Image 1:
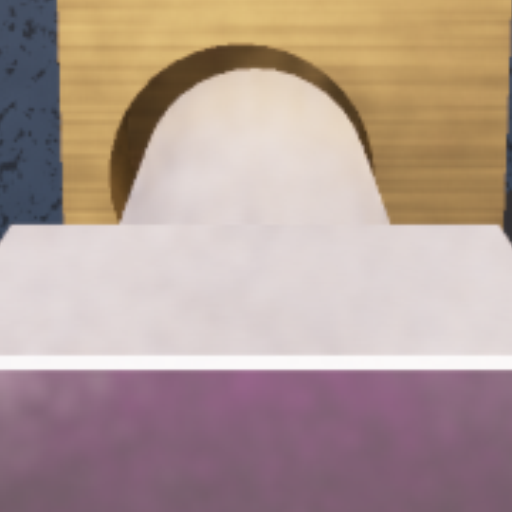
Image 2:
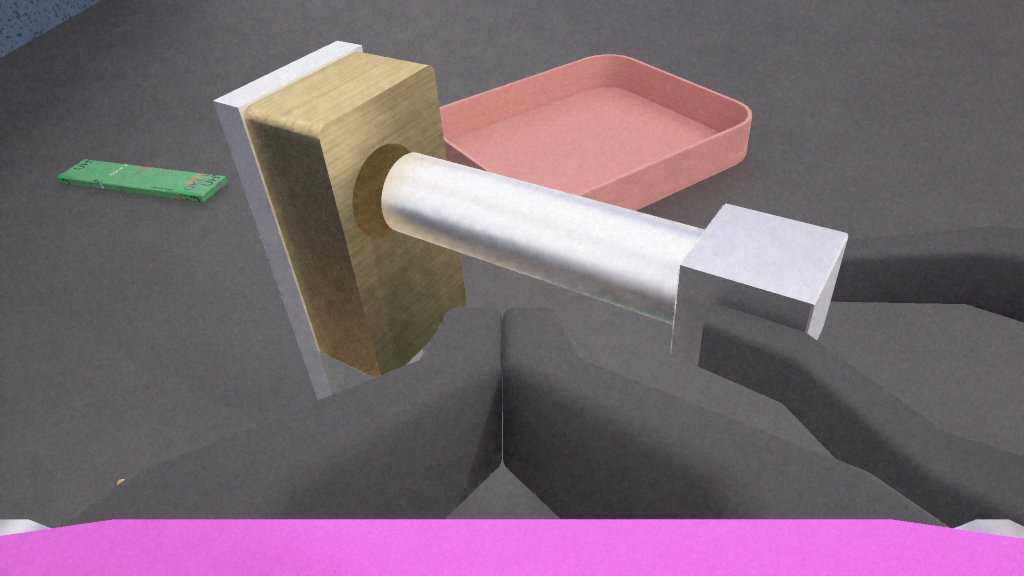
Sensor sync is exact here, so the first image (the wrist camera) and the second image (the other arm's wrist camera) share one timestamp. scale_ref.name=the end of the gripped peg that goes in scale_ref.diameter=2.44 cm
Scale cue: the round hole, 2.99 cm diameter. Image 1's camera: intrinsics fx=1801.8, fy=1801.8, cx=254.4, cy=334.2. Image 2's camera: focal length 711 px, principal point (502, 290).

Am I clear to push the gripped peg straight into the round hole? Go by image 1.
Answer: Yes. It's lined up and straight, so push it straight in.
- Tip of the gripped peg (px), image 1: (254, 181)
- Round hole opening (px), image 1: (241, 177)
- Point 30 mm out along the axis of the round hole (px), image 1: (238, 232)
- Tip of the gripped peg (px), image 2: (408, 192)
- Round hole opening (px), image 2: (387, 191)
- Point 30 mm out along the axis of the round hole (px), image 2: (465, 216)
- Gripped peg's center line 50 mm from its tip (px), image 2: (551, 235)
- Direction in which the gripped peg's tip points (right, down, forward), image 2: [-0.83, -0.30, 0.47]
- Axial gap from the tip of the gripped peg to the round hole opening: 7.6 mm
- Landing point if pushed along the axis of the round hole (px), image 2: (389, 186)
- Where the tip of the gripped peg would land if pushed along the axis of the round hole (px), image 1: (255, 169)
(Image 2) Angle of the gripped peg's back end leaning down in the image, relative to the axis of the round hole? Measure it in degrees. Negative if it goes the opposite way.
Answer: 0
